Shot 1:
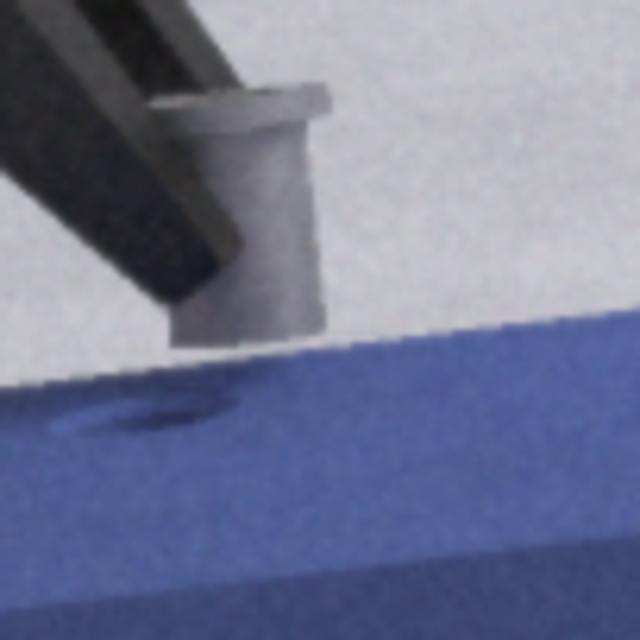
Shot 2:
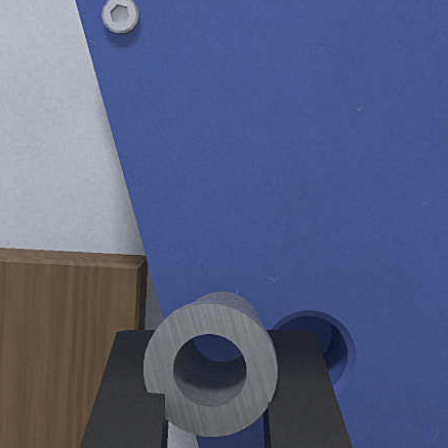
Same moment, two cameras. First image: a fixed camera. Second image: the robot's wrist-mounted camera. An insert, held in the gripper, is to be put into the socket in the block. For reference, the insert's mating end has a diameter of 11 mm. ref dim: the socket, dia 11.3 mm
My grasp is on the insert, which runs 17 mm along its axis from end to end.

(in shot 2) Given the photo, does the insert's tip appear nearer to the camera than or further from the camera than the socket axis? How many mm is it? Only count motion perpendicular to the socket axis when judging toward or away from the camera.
Nearer, 7 mm
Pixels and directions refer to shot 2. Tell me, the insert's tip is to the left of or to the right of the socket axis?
Left
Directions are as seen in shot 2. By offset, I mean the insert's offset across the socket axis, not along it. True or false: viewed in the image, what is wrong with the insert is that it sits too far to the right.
False
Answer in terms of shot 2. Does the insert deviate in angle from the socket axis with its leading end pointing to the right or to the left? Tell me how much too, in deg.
Right, 5°
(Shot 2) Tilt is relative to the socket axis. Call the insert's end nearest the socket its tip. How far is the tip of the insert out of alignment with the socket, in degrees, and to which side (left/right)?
5 degrees, right
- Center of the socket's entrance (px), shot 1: (145, 414)
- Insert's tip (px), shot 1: (249, 338)
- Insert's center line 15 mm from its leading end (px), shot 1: (226, 124)
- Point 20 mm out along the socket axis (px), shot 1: (107, 126)
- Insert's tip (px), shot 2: (221, 332)
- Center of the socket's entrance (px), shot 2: (308, 357)
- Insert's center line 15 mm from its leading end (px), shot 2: (211, 365)
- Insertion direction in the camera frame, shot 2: [0.00, -0.05, 1.00]
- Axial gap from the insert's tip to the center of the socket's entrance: 3 mm
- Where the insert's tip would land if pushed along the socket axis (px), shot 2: (221, 327)
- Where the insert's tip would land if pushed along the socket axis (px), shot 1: (253, 374)
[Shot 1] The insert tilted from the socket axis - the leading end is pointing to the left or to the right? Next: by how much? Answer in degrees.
Left, 1°
